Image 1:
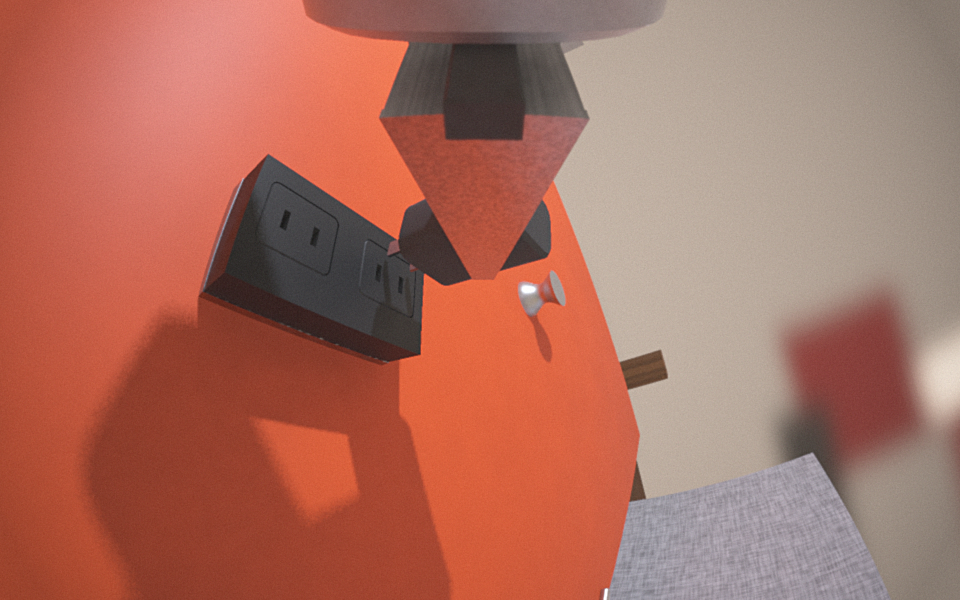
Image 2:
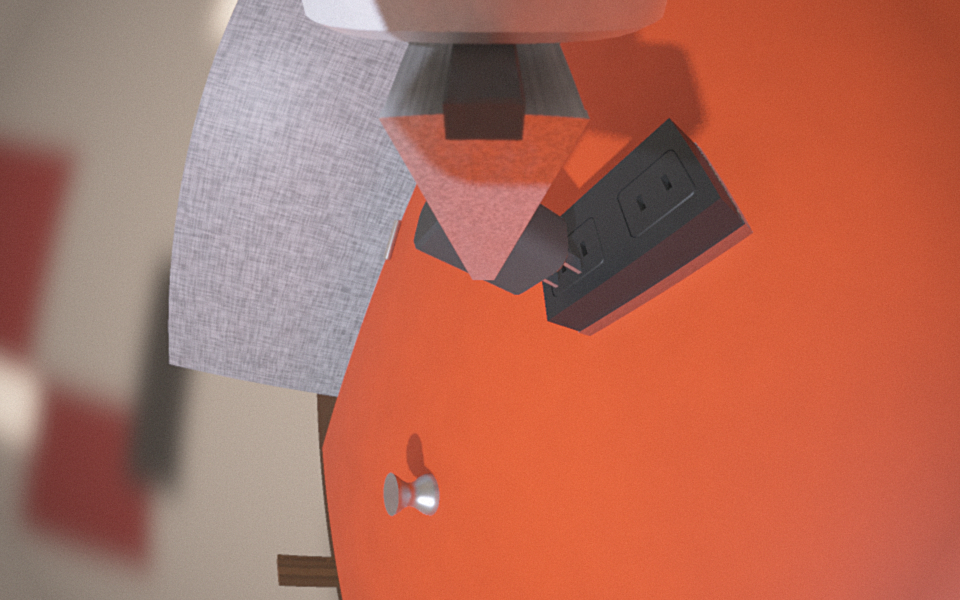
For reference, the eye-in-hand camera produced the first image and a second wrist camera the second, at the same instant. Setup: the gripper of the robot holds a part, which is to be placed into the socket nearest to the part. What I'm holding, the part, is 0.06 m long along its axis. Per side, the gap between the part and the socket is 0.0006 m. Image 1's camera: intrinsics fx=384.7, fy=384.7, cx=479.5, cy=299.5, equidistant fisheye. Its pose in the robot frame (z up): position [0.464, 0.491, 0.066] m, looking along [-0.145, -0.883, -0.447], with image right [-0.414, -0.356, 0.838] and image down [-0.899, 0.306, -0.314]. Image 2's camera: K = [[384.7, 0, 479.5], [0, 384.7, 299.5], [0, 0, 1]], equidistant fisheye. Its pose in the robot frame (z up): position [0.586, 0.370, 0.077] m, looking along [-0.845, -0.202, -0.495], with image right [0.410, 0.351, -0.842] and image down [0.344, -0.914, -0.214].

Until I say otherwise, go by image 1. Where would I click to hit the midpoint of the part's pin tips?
[400, 257]
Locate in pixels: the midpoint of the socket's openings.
[389, 279]
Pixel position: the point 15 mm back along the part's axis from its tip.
[427, 247]
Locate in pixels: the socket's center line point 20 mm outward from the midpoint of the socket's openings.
[428, 264]
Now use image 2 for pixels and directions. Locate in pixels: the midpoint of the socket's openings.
[573, 256]
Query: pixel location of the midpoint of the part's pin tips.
[568, 273]
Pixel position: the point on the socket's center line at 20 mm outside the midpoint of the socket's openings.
[536, 239]
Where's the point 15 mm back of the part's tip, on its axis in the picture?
[540, 258]
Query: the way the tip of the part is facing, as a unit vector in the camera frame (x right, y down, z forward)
[0.82, 0.36, 0.45]
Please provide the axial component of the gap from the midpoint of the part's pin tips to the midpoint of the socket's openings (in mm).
3.6
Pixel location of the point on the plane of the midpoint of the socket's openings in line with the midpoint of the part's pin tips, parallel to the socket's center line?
[574, 276]
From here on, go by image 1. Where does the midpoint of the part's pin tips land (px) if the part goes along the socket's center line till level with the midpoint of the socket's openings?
[394, 260]
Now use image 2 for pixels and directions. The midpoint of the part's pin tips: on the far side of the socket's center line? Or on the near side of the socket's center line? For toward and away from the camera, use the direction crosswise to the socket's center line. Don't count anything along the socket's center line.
Near side
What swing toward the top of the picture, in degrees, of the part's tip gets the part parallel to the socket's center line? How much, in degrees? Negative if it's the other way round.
+5
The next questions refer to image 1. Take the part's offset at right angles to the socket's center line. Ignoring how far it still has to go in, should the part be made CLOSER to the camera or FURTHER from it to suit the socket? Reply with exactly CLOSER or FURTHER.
CLOSER
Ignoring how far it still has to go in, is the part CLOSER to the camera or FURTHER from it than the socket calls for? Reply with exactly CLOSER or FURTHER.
FURTHER
